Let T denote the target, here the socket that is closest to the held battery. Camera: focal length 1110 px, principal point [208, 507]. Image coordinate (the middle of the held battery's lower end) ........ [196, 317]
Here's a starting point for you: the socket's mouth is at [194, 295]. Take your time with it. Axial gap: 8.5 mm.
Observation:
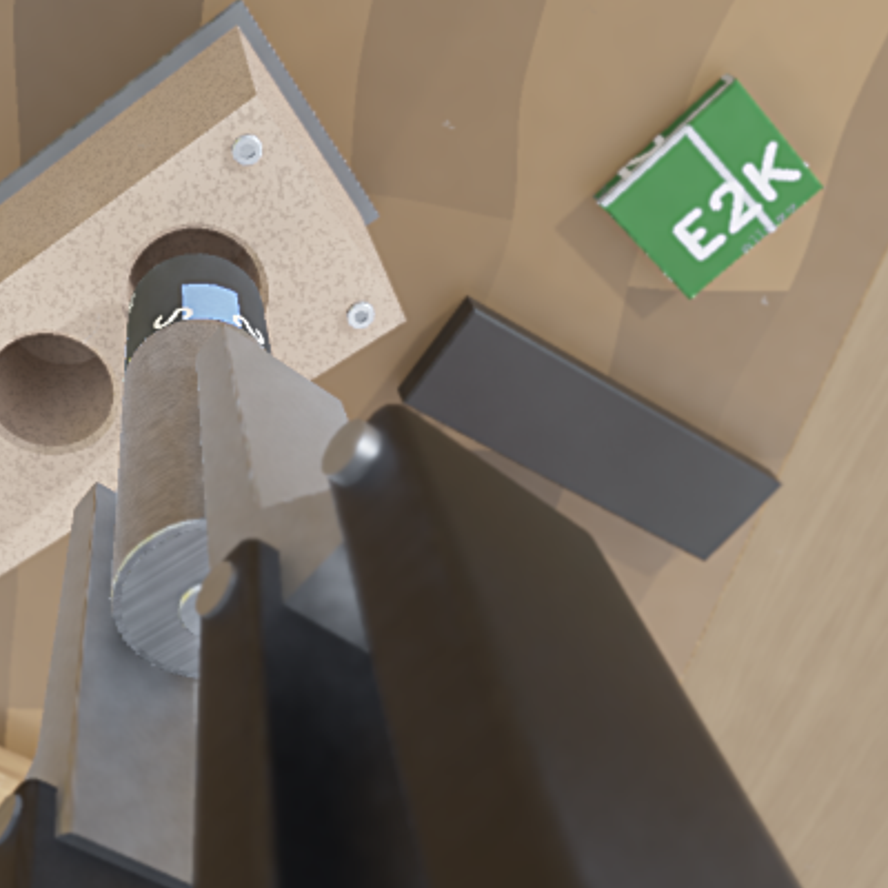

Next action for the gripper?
It's lined up and straight, so guide it straight in.
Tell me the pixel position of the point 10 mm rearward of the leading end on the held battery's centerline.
[197, 346]
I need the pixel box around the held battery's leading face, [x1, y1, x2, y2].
[127, 252, 263, 378]
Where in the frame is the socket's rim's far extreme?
[198, 356]
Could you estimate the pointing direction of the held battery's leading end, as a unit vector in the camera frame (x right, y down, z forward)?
[-0.03, -0.56, 0.83]
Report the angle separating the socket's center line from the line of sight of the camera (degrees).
23
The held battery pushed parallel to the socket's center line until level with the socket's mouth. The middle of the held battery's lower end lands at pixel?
[194, 295]
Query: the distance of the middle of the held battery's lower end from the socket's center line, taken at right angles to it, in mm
0.0
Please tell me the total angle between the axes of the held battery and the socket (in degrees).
0
